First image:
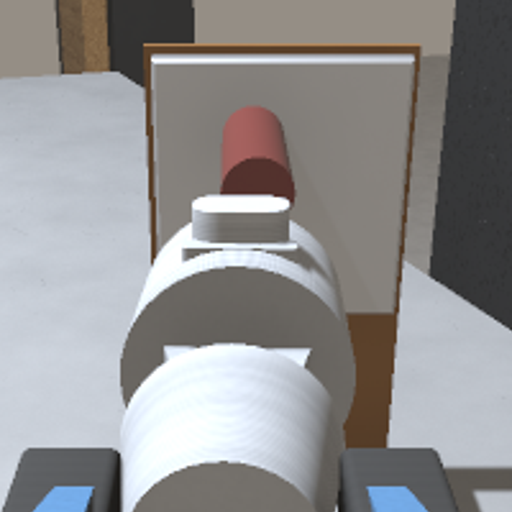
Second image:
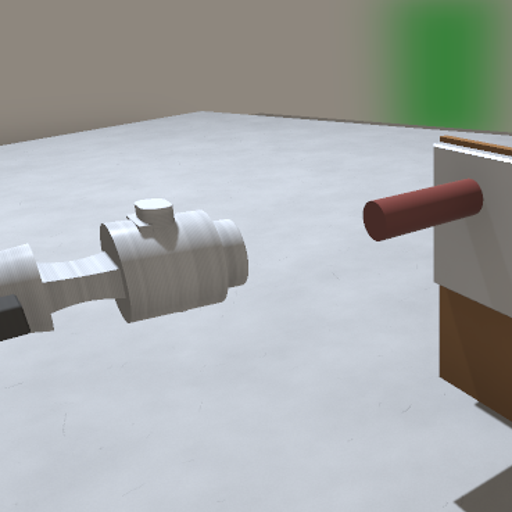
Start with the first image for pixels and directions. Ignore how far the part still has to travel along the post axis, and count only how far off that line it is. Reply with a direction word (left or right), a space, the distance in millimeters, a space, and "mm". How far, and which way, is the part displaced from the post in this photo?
left 3.5 mm
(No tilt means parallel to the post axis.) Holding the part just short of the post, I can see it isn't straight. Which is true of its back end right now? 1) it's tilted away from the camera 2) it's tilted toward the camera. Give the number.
2
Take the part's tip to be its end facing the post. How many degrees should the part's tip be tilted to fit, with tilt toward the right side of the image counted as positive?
-2°
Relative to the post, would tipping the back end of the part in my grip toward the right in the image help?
Yes
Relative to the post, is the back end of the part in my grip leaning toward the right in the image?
No
